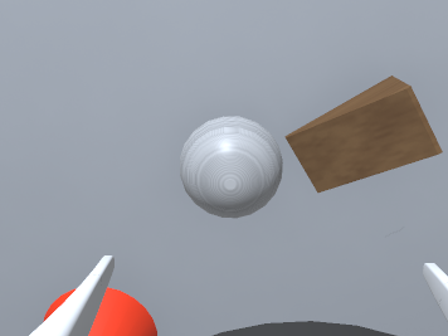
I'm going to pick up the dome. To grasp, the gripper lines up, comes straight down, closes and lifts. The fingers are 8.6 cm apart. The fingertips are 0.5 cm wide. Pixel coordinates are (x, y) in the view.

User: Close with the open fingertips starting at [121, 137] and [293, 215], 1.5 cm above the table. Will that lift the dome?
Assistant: No.
